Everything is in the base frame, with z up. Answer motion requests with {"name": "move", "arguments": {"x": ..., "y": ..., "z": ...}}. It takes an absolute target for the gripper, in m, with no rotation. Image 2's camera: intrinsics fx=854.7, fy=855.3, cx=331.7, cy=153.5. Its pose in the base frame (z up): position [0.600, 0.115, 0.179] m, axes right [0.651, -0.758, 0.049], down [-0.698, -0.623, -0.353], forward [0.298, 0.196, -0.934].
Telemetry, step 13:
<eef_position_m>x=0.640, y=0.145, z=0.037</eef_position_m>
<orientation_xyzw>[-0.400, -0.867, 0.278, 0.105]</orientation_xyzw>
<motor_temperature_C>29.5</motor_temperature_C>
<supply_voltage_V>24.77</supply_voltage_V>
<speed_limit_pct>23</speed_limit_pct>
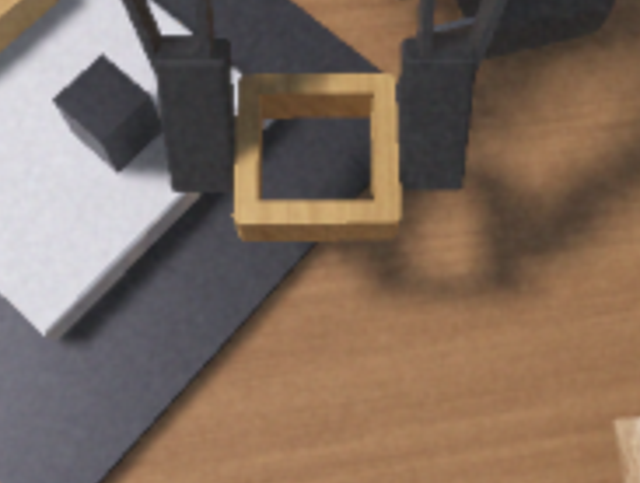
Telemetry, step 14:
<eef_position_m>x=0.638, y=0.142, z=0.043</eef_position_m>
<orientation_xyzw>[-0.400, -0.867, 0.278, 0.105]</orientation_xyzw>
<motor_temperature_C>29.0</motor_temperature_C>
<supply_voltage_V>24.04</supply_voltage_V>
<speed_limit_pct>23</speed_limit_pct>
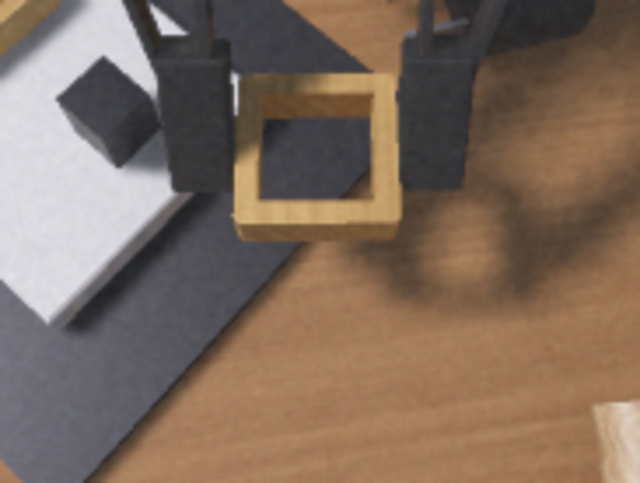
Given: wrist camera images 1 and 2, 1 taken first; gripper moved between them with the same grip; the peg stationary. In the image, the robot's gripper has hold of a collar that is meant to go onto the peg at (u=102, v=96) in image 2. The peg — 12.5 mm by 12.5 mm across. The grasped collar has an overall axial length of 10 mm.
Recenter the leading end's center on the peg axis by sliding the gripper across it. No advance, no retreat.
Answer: {"name": "move", "arguments": {"x": 0.625, "y": 0.184, "z": 0.043}}
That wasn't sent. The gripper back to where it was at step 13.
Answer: {"name": "move", "arguments": {"x": 0.640, "y": 0.145, "z": 0.037}}
